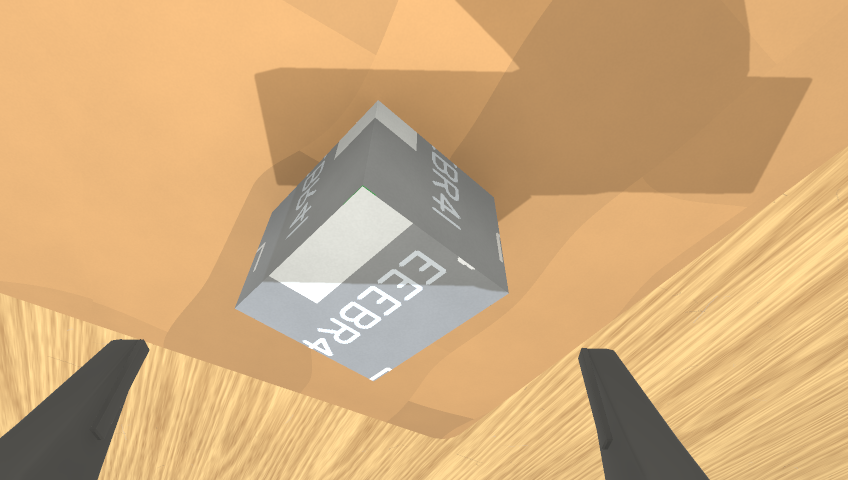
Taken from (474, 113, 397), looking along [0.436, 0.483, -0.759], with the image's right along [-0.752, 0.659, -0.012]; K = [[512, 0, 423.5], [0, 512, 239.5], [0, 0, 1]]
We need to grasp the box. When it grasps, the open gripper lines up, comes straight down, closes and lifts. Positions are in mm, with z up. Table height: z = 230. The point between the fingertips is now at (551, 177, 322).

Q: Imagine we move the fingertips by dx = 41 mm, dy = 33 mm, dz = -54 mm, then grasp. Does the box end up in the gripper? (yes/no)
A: no

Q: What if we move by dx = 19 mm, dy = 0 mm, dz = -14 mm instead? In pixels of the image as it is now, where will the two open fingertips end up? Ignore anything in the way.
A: (133, 330) and (507, 337)

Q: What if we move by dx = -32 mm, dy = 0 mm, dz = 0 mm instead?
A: (227, 281) and (715, 290)

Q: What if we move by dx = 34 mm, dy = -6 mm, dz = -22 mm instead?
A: (101, 320) and (449, 327)

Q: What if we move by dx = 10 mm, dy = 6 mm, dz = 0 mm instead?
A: (149, 372) and (555, 380)

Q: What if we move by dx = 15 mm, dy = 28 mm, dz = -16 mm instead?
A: (230, 364) and (570, 371)

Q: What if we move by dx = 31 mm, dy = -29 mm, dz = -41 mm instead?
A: (60, 227) and (405, 234)

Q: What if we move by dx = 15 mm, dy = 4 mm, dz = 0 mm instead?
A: (130, 374) and (534, 382)
